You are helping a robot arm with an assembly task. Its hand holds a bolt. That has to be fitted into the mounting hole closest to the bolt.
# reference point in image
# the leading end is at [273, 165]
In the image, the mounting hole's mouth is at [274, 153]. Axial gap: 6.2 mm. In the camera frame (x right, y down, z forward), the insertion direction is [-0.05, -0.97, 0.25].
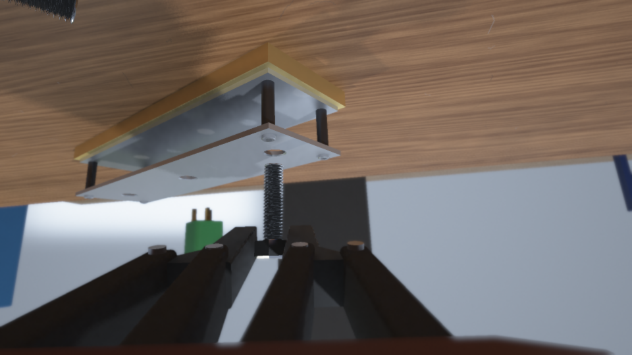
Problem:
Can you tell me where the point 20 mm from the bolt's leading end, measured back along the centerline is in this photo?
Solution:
[273, 214]
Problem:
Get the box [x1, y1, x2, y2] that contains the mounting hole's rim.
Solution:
[264, 149, 285, 156]
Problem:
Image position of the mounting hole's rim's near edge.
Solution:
[274, 149]
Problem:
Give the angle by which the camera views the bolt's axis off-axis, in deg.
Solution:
73°
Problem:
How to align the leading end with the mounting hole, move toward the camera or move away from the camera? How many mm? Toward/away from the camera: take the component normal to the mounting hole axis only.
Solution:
away, 2.8 mm
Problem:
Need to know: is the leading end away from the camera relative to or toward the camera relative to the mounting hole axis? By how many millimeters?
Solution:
toward, 2.8 mm
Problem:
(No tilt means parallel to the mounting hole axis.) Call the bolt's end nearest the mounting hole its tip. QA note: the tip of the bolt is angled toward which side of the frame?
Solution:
Right
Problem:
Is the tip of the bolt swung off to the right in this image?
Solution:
Yes.
